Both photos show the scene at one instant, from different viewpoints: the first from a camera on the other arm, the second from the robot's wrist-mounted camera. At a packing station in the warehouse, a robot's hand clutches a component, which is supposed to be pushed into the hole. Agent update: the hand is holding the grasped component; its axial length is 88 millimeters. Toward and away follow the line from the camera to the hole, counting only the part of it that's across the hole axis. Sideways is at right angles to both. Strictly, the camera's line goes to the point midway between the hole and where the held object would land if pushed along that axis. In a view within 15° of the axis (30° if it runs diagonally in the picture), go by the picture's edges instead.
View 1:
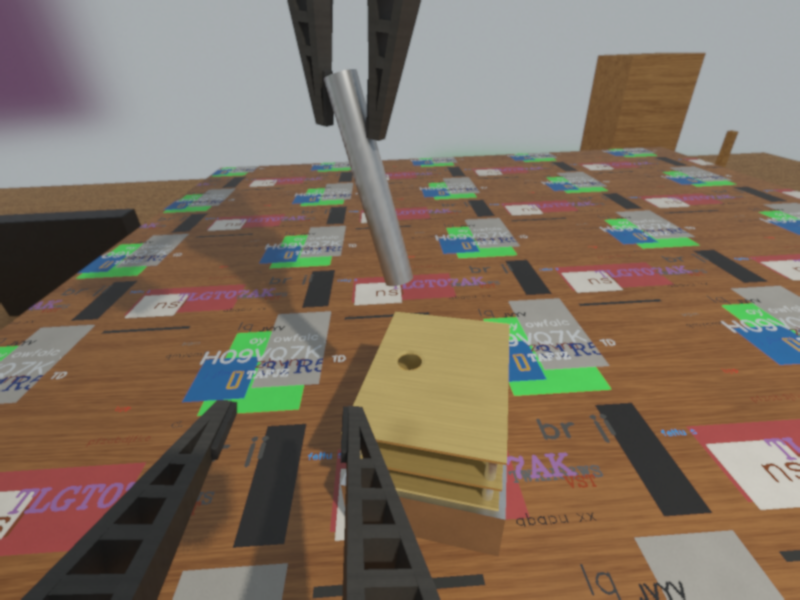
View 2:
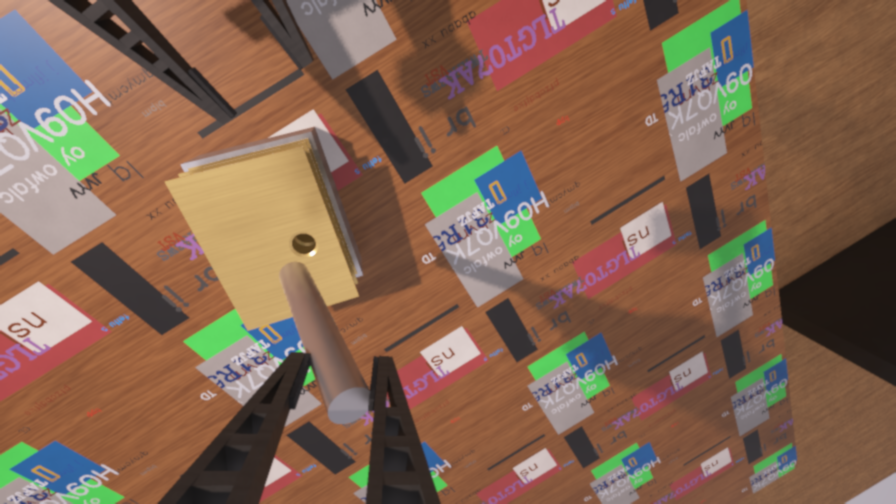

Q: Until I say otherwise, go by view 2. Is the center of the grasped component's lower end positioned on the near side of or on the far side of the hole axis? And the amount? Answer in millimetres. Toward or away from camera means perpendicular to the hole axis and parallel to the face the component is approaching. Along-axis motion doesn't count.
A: 6 mm to the near side
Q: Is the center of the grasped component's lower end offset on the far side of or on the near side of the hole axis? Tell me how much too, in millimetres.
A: 6 mm to the near side
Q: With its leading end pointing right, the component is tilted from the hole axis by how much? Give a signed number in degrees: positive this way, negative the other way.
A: -16
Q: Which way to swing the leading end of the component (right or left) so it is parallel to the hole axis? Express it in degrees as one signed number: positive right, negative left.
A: 16
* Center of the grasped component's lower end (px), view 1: [399, 280]
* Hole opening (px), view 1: [409, 360]
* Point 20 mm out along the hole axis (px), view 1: [408, 331]
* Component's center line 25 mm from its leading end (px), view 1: [384, 229]
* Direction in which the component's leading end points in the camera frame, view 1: [0.26, 0.90, 0.36]
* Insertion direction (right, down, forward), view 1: [0.03, 0.85, 0.52]
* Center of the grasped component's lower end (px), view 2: [294, 274]
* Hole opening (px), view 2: [303, 244]
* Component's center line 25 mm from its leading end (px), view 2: [305, 300]
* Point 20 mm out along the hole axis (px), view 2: [300, 257]
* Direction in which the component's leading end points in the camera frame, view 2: [-0.50, -0.40, 0.77]
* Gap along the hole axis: 53 mm
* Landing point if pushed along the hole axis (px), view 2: [304, 234]
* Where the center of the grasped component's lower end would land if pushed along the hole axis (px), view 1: [402, 366]
